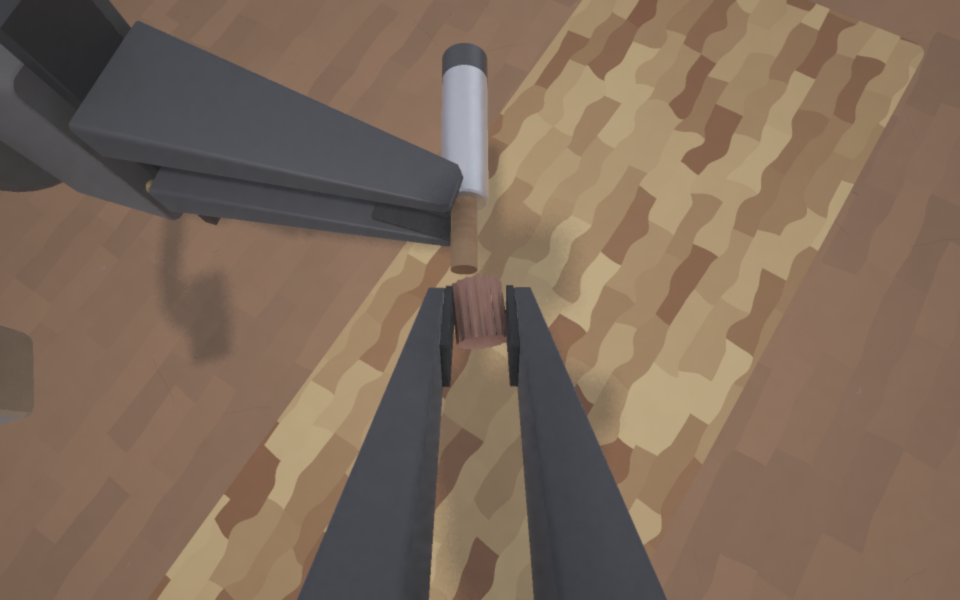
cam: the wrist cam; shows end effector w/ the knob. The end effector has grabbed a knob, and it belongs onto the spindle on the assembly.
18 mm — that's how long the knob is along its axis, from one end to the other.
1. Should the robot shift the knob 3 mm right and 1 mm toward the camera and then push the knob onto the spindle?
No. That move goes the wrong way. Tilt the knob's rear end 7° left, pivoting on its leading end. Move the knob 3 mm left and 1 mm toward the camera. Then slide it straight on.
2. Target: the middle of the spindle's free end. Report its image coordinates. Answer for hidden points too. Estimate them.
[463, 269]
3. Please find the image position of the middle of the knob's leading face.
[475, 284]
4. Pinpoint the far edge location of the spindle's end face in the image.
[464, 274]
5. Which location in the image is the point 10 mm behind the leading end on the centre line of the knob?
[479, 317]
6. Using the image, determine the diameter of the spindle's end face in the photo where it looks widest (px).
27 px
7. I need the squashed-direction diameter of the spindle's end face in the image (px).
10 px
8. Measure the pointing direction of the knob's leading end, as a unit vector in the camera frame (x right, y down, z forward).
[-0.12, -0.94, 0.32]
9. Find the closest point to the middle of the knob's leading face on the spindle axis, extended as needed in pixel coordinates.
[463, 284]
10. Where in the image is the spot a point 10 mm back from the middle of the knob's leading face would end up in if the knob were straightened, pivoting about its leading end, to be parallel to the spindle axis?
[475, 317]
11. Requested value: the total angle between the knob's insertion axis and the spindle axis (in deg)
7°
